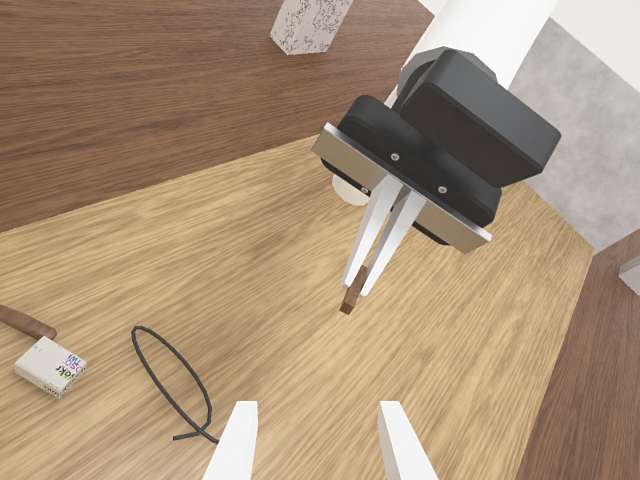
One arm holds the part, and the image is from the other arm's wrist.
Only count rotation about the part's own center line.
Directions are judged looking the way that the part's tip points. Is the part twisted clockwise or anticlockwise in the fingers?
clockwise
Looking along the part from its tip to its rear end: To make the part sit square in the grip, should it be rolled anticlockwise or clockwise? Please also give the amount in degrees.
clockwise, 9.2°
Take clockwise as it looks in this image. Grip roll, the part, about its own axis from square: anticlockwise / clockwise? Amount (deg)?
anticlockwise, 9.2°
